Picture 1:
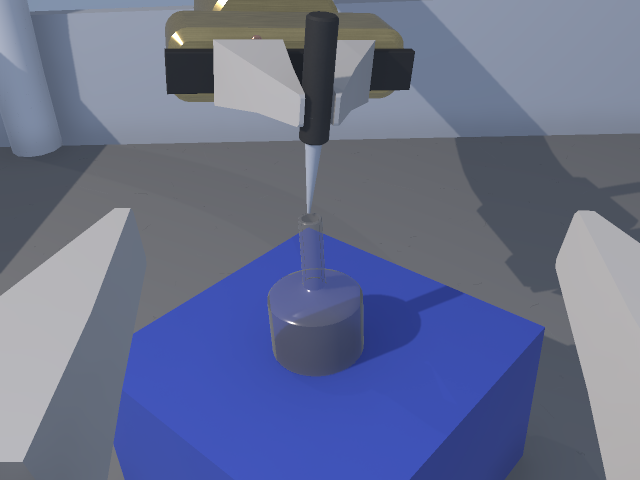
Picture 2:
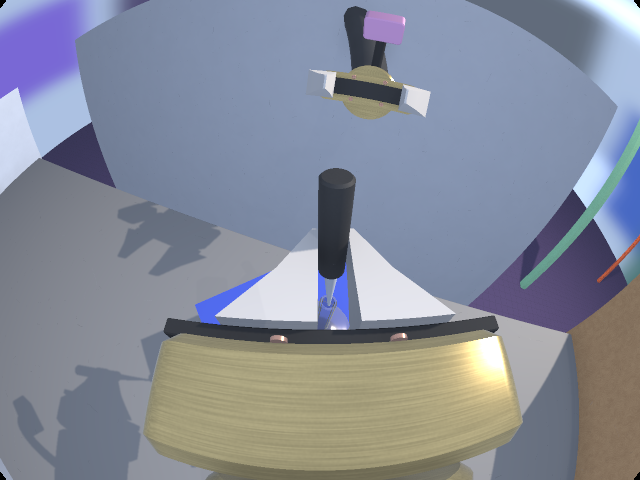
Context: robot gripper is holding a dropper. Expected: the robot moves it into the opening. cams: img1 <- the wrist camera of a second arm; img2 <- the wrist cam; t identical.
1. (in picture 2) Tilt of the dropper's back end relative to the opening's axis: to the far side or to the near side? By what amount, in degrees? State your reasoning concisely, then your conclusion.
If it were straight, the dropper would be seen about 28° from end-on
It's seen about 29° from end-on
Its back end leans 29 - 28 = 1° to the far side, so its leading end points to the near side
So: 1° to the far side
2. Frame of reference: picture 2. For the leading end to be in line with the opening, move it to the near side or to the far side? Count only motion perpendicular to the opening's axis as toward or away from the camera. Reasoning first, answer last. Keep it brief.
Picture 2: leading end at (328, 305), opening at (328, 302)
Picture 1: leading end at (308, 212), opening at (310, 218)
Let g be the gap along the axis, d the offset away from picture 2's camera, and s the offset to the right in picture 2
s ≈ 0.7 mm
In picture 2 it looks -1.6 mm out along the axis: 0.47 g + 0.88 d = -1.6
In picture 1 it looks 2.5 mm out along the axis: 0.87 g - 0.5 d + 0.05 s = 2.5
Solving: g = 1.4 mm, d = -2.5 mm
So: far side
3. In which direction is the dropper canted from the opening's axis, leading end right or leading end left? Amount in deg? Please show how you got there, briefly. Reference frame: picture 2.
Leading end at (328, 305)
50 mm back along its center line: (332, 248)
If it were straight, that would be at (346, 252)
The difference has a component of 13.9 px left
At about 2.34 px/mm, that's 13.9 / 2.34 = 5.9 mm
Its back end leans asin(5.9 / 50) = 7° that way, so its leading end points right
So: 7° right
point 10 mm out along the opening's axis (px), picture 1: (308, 198)
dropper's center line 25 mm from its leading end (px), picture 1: (312, 161)
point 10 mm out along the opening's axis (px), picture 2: (331, 294)
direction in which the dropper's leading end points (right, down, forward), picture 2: [-0.01, 0.69, 0.72]
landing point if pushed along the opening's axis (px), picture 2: (328, 306)
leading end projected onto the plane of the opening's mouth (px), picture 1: (308, 215)
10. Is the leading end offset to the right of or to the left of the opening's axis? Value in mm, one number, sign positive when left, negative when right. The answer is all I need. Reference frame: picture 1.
0.4
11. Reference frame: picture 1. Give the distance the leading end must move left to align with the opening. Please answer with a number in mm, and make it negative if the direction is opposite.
-0.4
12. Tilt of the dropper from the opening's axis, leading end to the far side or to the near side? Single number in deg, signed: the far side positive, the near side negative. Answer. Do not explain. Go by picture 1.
1
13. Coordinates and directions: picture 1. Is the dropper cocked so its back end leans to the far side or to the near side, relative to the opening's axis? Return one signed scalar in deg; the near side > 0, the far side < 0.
1
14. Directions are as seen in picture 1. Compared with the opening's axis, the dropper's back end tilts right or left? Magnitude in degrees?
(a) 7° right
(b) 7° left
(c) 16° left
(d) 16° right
a
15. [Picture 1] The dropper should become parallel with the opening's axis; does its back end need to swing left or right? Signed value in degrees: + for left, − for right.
7
